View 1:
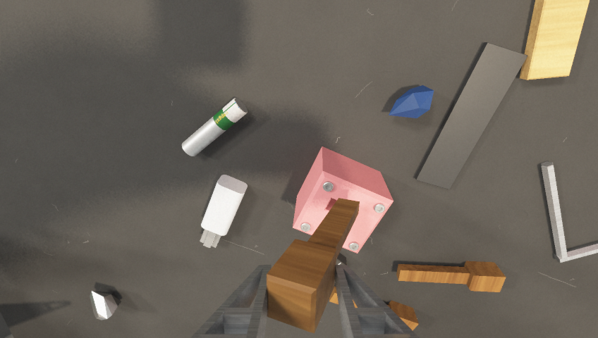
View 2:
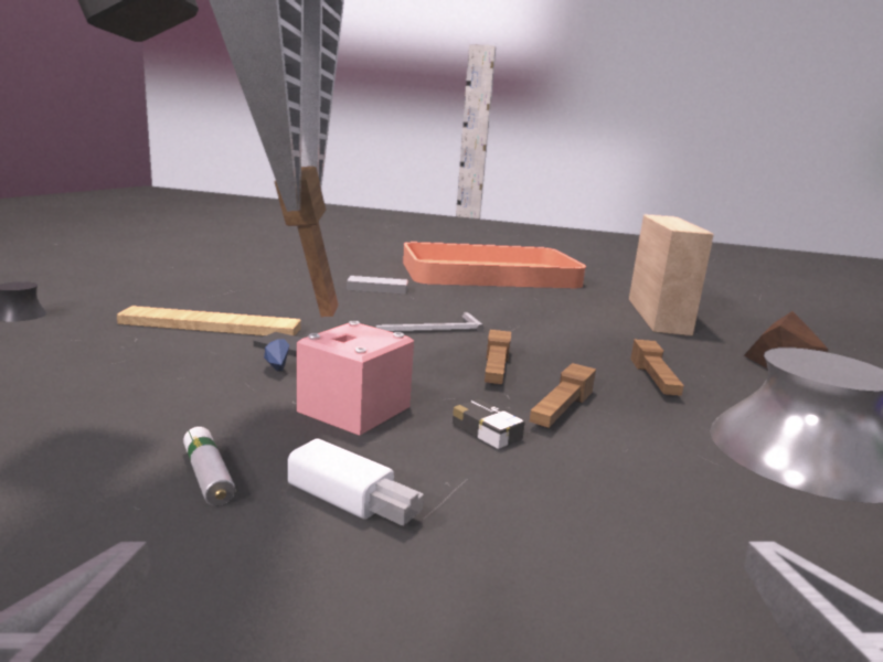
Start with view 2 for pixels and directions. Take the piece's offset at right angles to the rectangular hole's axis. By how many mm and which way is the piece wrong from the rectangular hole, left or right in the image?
7.4 mm left
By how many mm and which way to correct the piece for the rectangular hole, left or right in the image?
7.4 mm right
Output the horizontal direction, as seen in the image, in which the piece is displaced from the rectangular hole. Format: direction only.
left
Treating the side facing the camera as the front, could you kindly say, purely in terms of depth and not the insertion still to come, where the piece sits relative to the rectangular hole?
Behind it
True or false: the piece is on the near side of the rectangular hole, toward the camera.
False
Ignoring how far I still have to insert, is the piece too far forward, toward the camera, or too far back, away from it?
It's too far back.
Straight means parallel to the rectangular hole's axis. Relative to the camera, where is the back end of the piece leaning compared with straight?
Toward the camera
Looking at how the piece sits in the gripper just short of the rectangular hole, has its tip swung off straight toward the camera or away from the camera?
Its tip has swung 16.0° away from the camera.
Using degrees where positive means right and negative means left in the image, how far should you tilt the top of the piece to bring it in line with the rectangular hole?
12.5°
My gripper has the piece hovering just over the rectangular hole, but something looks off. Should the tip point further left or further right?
Further left.
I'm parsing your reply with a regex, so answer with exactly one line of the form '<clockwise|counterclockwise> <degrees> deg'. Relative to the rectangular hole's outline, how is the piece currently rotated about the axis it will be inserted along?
counterclockwise 23.9 deg
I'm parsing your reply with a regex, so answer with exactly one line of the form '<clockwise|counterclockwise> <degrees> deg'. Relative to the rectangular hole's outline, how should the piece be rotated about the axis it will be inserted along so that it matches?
clockwise 23.9 deg
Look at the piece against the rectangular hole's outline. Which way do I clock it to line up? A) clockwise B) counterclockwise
A
